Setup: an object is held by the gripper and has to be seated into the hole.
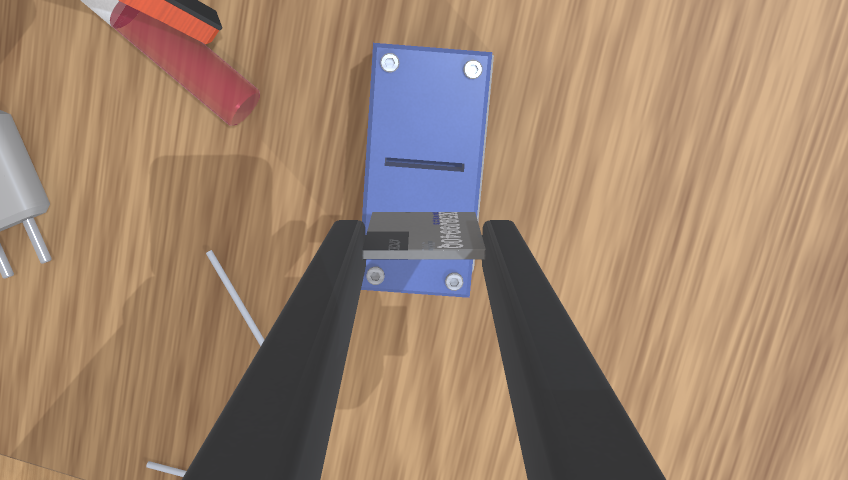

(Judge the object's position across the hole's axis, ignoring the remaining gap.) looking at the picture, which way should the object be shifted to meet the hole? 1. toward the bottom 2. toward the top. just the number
2
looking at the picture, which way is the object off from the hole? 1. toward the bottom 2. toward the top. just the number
1
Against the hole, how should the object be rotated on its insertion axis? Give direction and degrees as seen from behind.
Clockwise 4°
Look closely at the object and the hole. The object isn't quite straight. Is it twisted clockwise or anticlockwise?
anticlockwise
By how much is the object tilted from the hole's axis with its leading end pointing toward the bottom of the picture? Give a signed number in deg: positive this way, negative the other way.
-4
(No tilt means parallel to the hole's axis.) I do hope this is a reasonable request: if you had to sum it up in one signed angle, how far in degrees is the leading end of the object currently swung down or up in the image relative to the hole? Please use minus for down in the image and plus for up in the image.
+4°
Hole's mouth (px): [424, 164]
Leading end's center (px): [423, 216]
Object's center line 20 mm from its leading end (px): [423, 238]
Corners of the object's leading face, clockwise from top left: [372, 211], [475, 211], [475, 220], [372, 220]
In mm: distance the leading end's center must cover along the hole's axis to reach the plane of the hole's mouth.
Can't tell exactly when looking along the axis: roughly 42 to 67 mm. A side view would settle it.
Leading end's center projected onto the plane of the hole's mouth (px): [422, 182]
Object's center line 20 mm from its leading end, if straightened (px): [424, 232]
